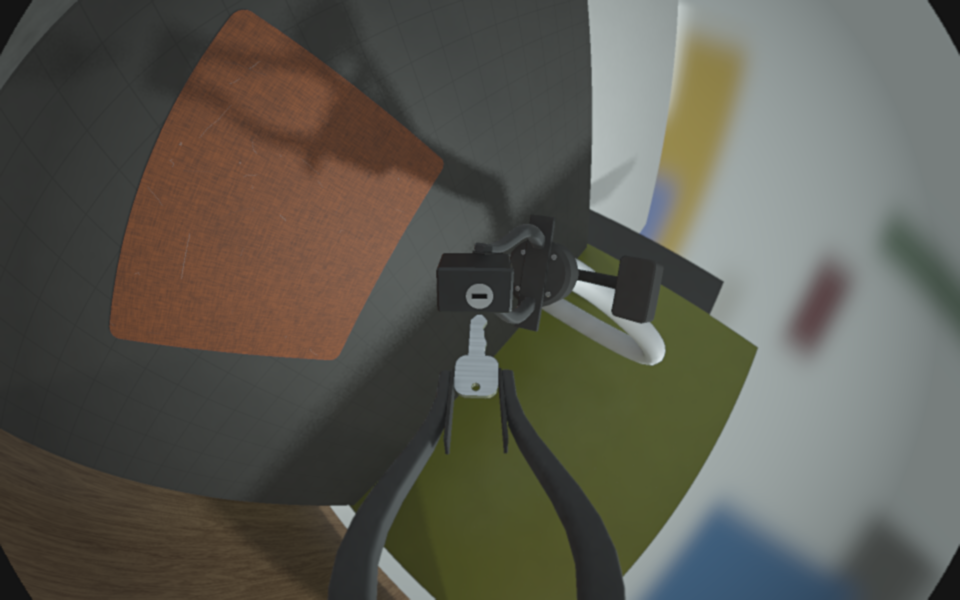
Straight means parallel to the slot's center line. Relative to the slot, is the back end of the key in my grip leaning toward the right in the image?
No

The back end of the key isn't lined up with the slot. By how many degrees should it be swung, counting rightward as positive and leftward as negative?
+3°

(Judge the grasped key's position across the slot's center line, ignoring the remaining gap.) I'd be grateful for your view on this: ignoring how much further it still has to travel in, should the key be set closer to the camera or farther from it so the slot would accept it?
closer

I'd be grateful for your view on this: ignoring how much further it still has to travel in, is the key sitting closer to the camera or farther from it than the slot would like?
farther

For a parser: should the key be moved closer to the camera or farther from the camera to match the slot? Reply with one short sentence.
It should be moved closer to the camera.

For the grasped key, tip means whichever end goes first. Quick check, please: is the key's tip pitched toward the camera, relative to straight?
Yes

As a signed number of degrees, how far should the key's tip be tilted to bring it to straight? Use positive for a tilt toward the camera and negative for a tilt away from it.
-31°

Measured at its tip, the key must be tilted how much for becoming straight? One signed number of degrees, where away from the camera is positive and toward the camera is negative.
+31°
